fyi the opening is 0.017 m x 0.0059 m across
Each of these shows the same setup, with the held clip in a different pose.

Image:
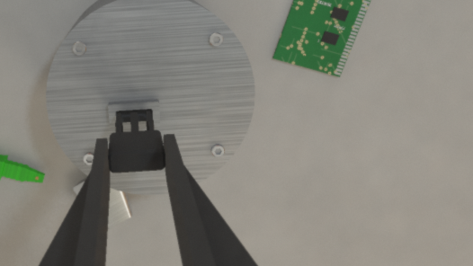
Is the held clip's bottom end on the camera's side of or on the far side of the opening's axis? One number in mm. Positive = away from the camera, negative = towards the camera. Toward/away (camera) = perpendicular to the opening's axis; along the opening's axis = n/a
0
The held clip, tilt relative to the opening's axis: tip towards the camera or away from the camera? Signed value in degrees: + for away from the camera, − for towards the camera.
0
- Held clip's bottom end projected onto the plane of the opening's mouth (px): [134, 115]

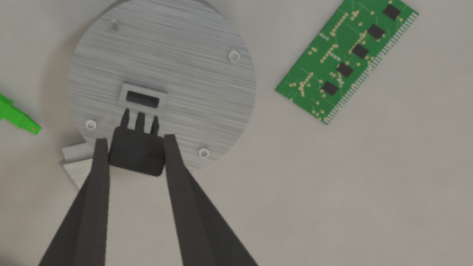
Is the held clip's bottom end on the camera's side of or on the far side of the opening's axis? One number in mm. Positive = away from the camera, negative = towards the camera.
0
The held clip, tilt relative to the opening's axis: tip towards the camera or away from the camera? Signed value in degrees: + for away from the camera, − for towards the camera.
0
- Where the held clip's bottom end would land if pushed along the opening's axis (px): [142, 99]

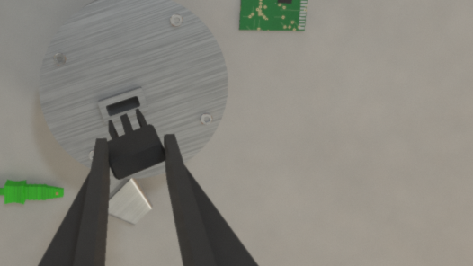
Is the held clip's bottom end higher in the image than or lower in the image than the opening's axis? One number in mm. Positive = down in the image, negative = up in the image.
0
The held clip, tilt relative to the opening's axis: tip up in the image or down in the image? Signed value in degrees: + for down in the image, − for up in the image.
-3
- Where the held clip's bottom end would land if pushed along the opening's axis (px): [123, 106]

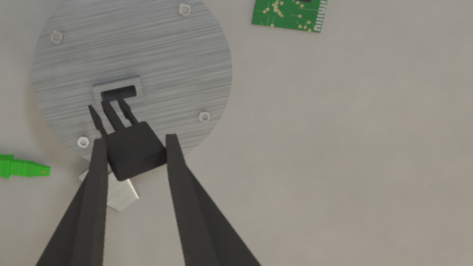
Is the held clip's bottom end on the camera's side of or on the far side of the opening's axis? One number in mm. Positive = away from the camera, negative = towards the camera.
1
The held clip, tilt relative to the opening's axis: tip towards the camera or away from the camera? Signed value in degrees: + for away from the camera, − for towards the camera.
-9
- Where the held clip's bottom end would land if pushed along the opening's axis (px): [106, 94]

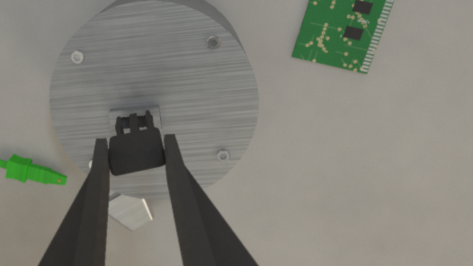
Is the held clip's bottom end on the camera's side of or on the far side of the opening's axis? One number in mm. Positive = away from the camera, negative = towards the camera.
-2
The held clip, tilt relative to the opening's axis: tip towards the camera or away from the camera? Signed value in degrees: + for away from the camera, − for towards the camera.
4
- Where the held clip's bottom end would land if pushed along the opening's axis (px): [134, 116]

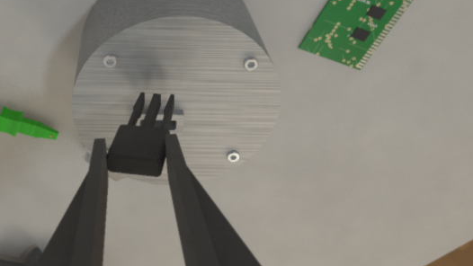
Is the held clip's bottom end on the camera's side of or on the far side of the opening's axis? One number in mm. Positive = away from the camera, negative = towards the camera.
-17
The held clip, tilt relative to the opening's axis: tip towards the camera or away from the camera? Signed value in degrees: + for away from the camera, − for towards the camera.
6
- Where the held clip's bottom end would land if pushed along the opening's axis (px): [157, 95]

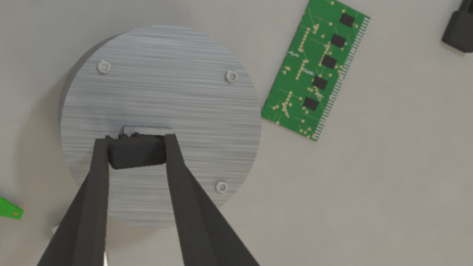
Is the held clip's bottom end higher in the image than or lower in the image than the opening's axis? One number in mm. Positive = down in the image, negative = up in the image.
-1
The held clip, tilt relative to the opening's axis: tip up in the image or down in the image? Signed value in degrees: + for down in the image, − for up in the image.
3
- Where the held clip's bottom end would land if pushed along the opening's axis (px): [121, 139]

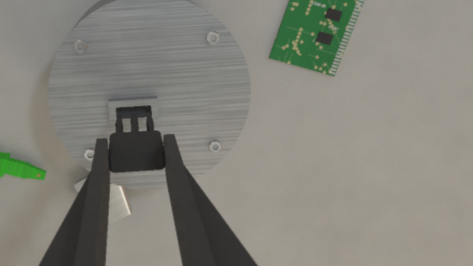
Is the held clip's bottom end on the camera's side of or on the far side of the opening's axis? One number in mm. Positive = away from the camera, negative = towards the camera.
0
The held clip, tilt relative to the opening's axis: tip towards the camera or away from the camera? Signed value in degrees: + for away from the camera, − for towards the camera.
0
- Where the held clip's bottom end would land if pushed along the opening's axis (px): [133, 112]
